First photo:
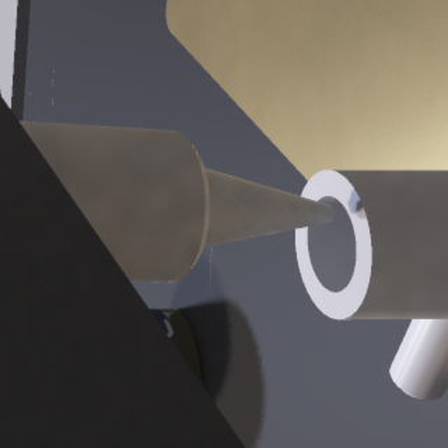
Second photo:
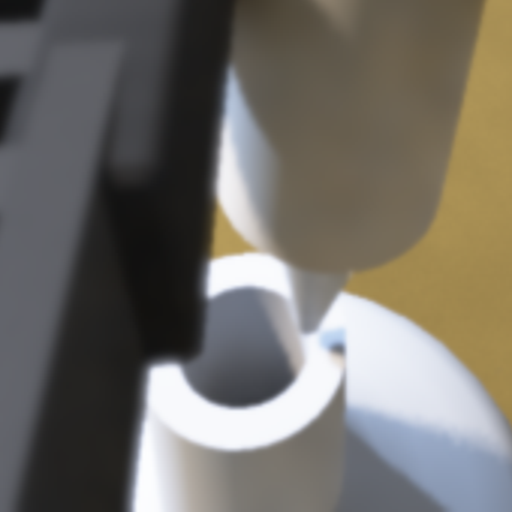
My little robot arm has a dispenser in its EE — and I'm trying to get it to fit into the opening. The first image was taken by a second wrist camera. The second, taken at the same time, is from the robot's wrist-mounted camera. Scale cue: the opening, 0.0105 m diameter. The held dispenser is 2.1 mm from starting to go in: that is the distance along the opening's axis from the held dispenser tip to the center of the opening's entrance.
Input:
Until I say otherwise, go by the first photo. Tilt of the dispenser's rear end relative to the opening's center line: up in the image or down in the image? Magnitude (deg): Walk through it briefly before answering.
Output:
Tip at (328, 213)
20 mm back along its center line: (149, 204)
If it were straight, that would be at (144, 213)
The difference has a component of 8.8 px up in the image
At about 9.57 px/mm, that's 8.8 / 9.57 = 0.9 mm
Its rear end leans asin(0.9 / 20) = 3° that way, so its tip points down in the image
So: 3 degrees up

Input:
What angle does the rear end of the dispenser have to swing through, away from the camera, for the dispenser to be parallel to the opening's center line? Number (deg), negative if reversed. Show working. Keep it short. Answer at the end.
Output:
Tip at (328, 213)
20 mm back along its center line: (149, 204)
If it were straight, that would be at (144, 213)
The difference has a component of 5.1 px closer to the camera
At about 3.23 px/mm, that's 5.1 / 3.23 = 1.6 mm
Its rear end leans asin(1.6 / 20) = 5° that way, so its tip points farther from the camera
So: 5

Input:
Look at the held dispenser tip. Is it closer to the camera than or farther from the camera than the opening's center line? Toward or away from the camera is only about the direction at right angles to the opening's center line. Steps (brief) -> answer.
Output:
The first photo: tip at (328, 213), opening at (330, 243)
The second photo: tip at (308, 324), opening at (244, 344)
Let g be the gap along the axis, d the offset away from the first photo's camera, and s the offset downward in the first photo
s ≈ -3.2 mm
In the first photo it looks 0.0 mm out along the axis: 0.89 g + 0.46 d + 0.01 s = 0.0
In the second photo it looks 5.1 mm across the axis (right is positive): -0.73 d - 0.68 s = 5.1
Solving: g = 2.1 mm, d = -4.0 mm
So: Closer
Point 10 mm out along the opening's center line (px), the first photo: (241, 243)
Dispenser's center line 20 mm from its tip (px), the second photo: (333, 153)
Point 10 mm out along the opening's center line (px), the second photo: (239, 264)
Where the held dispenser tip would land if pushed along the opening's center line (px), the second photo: (308, 339)
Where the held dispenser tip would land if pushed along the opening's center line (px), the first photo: (347, 213)

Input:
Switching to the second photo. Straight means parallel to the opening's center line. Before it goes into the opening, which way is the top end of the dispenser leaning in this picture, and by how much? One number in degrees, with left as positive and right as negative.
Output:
-5°
